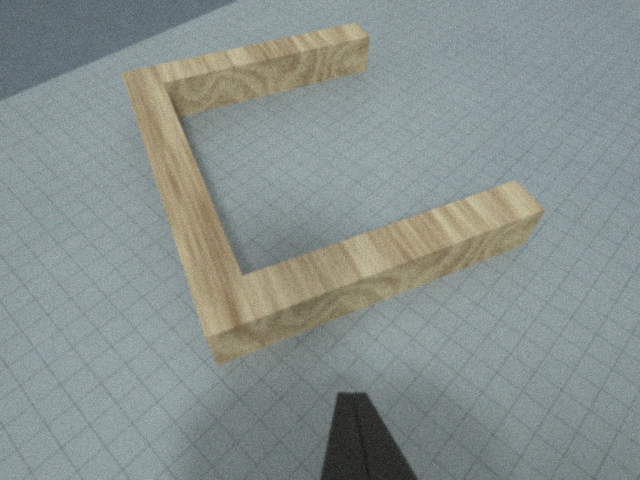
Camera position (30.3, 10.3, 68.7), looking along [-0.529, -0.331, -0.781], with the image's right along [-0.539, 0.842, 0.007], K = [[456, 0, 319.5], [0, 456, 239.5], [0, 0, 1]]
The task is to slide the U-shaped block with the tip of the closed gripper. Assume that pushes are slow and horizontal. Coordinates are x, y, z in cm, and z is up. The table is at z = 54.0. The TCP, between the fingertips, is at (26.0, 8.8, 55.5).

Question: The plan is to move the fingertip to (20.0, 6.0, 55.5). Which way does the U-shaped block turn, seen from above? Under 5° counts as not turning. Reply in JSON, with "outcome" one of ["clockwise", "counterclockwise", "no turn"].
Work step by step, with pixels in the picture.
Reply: The push goes from (351, 406) to (366, 232).
In the picture, it goes mostly up.
The center of mass is at (266, 160). Projected to the push's height, it's at (265, 153).
The push's line passes right of the center of mass.
Pushing up, right of the center of mass, turns it counterclockwise.
Answer: {"outcome": "counterclockwise"}

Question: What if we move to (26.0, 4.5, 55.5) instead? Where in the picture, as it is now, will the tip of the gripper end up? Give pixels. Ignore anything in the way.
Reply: (236, 333)
